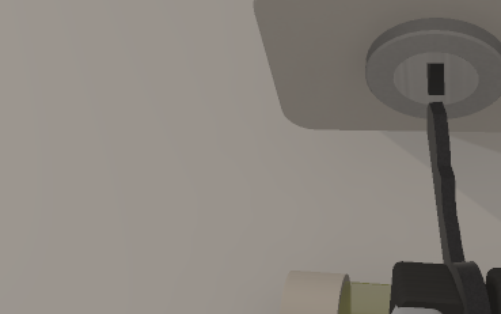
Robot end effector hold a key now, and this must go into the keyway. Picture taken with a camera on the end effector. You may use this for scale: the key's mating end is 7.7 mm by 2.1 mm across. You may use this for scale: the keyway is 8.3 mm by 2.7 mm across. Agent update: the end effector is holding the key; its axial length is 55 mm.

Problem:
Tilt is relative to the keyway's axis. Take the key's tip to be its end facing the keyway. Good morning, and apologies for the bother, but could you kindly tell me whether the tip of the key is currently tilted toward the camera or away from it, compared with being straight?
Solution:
Toward

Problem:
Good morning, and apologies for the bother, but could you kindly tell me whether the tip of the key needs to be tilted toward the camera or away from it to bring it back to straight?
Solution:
Away

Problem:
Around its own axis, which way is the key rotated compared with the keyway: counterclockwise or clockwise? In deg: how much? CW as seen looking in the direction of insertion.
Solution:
clockwise, 9°

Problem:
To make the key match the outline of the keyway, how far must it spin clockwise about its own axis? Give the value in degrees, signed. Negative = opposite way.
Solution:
-9

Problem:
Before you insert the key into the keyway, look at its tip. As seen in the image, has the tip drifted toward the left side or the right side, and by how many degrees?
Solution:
The left side, 11 degrees

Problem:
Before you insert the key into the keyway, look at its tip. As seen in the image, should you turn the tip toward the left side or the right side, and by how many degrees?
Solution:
The right side, 11 degrees
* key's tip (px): (434, 104)
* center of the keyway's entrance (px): (435, 79)
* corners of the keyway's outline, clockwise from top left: (426, 63), (443, 63), (444, 95), (428, 95)
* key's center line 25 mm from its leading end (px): (453, 256)
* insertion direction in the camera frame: [0.11, -0.91, 0.41]
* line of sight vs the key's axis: 68°
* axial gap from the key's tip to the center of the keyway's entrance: 4.9 mm
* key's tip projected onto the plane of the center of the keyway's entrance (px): (436, 79)
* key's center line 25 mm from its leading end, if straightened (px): (424, 244)
